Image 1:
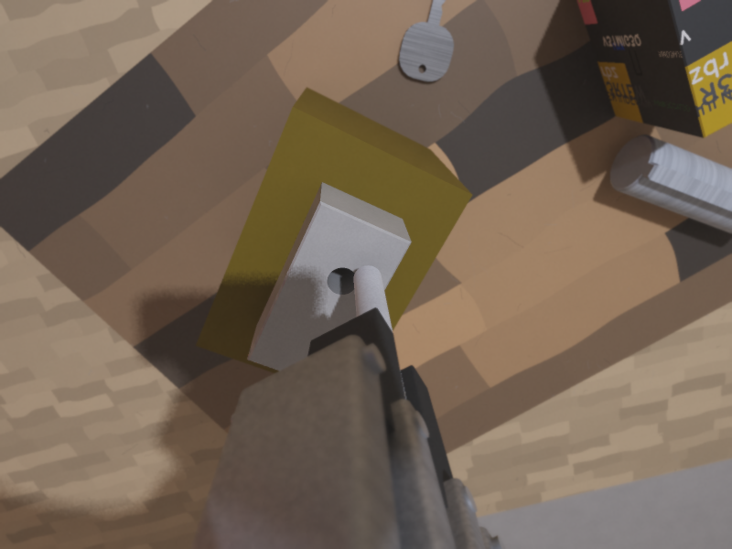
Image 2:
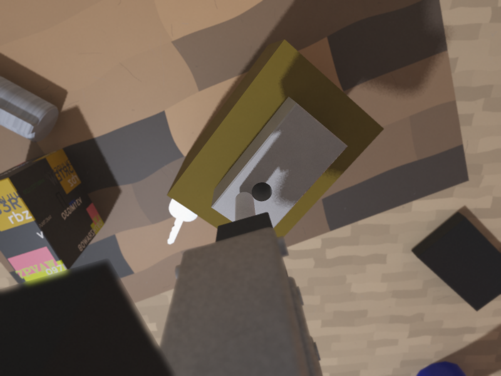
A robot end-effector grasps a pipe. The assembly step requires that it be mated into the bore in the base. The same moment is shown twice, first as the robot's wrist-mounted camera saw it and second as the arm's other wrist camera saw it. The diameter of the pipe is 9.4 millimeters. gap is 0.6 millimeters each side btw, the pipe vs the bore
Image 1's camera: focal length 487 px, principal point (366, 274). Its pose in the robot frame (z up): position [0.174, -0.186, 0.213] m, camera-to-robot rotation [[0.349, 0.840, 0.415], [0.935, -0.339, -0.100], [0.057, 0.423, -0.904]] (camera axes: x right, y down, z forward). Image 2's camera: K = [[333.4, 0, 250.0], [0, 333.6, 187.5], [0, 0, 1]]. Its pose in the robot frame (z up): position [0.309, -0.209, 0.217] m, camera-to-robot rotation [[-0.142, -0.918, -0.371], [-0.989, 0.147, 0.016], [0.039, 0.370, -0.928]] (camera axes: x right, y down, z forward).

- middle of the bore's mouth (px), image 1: (342, 281)
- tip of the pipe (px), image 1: (367, 278)
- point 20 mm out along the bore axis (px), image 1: (343, 309)
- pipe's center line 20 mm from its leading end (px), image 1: (371, 307)
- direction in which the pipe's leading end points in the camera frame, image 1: [-0.06, -0.42, 0.90]
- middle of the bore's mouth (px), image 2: (261, 191)
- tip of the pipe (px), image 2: (244, 200)
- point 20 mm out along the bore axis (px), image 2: (265, 208)
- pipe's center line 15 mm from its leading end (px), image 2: (245, 214)
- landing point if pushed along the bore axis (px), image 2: (244, 195)
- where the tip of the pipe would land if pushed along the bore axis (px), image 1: (366, 270)
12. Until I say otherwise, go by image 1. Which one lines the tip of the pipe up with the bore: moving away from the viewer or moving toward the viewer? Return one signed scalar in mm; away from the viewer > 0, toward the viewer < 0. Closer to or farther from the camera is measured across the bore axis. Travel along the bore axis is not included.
3.3
